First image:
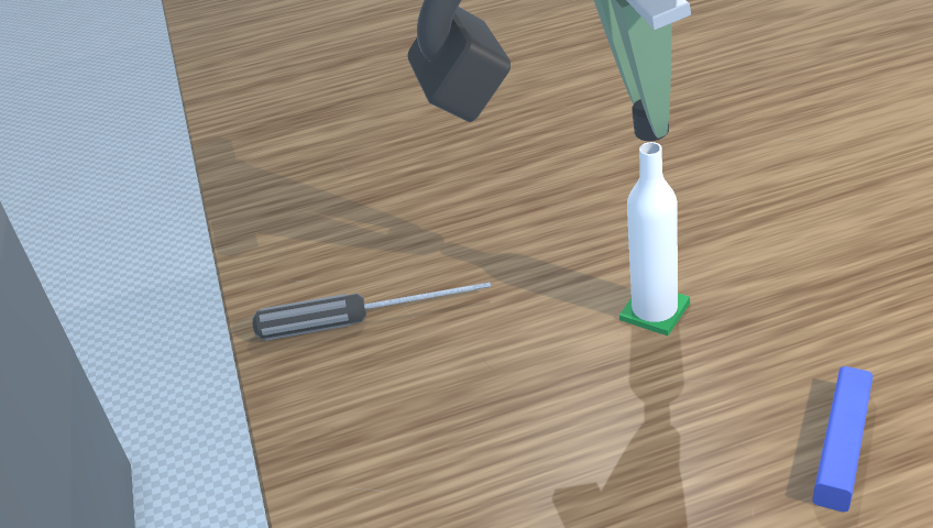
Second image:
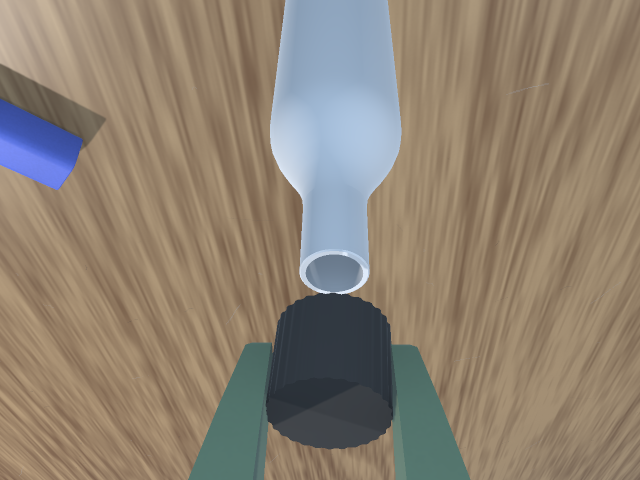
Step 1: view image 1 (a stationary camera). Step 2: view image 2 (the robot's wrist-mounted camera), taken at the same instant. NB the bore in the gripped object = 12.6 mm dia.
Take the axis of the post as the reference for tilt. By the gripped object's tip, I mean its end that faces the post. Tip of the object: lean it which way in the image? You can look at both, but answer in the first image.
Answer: Left
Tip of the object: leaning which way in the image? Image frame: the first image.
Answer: Right
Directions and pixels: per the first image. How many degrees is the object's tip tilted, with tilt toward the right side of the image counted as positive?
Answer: 3°
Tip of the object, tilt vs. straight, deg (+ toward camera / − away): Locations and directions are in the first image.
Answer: -4°
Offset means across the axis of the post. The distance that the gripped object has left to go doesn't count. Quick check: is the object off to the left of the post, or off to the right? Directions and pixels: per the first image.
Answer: It's off to the right.
